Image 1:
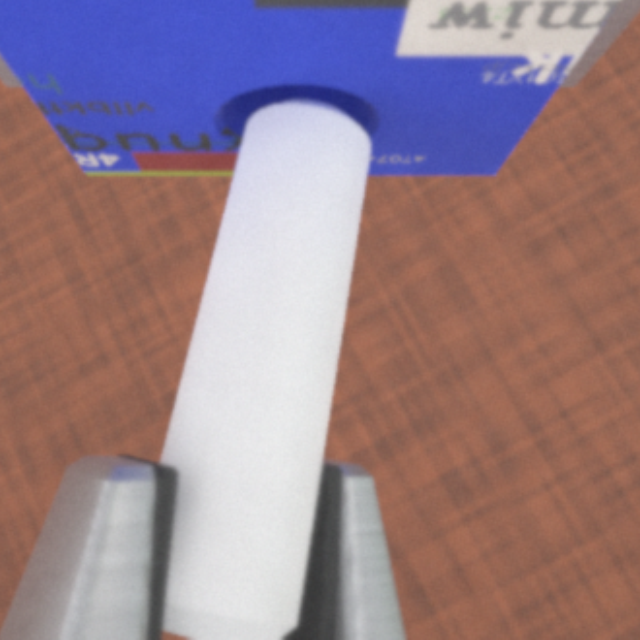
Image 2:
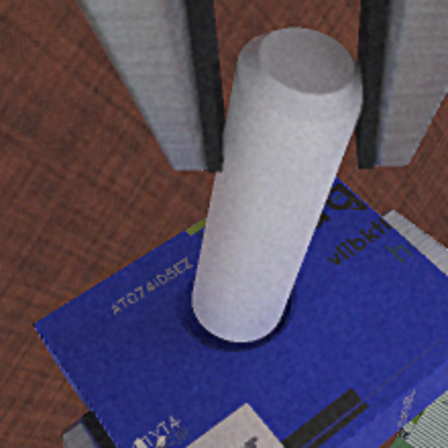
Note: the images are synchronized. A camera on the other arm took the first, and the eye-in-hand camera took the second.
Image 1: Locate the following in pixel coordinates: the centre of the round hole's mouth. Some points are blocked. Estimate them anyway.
(296, 124)
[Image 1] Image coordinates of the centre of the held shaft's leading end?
(311, 126)
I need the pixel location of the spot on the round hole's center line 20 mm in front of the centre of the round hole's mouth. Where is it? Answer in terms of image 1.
(297, 288)
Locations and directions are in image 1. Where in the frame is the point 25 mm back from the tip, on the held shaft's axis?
(268, 333)
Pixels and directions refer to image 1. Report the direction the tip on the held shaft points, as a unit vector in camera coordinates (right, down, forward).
[0.18, -0.86, 0.47]
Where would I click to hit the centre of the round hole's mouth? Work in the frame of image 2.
(236, 298)
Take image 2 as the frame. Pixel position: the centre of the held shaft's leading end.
(235, 308)
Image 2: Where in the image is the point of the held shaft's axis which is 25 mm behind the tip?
(263, 211)
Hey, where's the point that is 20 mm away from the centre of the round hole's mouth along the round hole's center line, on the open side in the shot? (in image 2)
(226, 224)
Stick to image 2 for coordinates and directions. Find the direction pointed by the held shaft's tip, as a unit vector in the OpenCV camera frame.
[-0.20, 0.57, 0.80]
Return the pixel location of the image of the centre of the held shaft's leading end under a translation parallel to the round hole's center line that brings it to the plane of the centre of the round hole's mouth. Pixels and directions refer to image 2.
(236, 312)
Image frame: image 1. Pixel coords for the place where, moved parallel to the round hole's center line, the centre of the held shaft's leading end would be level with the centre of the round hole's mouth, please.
(310, 116)
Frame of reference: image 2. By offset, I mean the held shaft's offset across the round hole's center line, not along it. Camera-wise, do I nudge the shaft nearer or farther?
farther
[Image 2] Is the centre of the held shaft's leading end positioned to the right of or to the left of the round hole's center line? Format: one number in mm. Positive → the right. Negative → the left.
0
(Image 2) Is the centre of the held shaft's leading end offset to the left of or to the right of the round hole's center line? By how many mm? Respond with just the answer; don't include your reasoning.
0 mm
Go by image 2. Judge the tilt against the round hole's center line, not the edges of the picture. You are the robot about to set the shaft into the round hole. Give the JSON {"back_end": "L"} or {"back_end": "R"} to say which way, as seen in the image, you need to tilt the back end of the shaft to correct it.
{"back_end": "L"}
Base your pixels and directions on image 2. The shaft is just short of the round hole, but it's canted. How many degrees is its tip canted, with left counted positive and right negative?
+13°
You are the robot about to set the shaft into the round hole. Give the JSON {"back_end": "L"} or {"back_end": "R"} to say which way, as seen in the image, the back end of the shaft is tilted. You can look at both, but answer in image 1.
{"back_end": "L"}
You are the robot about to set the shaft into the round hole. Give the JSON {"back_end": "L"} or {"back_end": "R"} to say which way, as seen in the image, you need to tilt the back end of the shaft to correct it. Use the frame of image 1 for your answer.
{"back_end": "R"}
